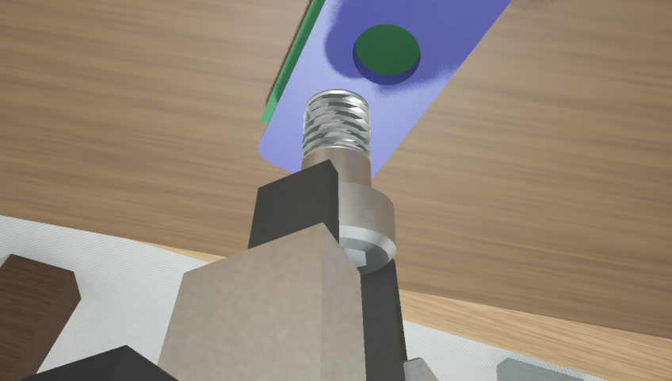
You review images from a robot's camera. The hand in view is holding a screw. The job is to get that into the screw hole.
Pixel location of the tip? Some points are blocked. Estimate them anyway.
[337, 109]
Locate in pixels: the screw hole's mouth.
[386, 56]
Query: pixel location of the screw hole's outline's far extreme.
[378, 84]
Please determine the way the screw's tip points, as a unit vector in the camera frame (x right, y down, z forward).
[0.02, -0.87, 0.49]
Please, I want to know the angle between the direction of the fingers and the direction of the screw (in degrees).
19
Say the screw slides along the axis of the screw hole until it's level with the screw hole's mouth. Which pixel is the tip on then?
[346, 73]
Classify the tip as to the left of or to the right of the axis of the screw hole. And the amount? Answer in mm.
11.0 mm left
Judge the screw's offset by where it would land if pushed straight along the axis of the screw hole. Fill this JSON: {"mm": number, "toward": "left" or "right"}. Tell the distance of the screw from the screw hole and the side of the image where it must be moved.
{"mm": 11.0, "toward": "right"}
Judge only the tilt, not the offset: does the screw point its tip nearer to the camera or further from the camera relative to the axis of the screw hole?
nearer
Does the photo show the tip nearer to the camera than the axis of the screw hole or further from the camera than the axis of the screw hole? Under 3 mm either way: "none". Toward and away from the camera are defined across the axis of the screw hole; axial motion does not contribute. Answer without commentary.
further
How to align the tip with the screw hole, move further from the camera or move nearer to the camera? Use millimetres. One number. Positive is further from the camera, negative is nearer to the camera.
-9.4
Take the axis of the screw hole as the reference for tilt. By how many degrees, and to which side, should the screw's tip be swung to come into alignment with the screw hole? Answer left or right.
11 degrees, right
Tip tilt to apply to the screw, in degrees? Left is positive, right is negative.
-11°
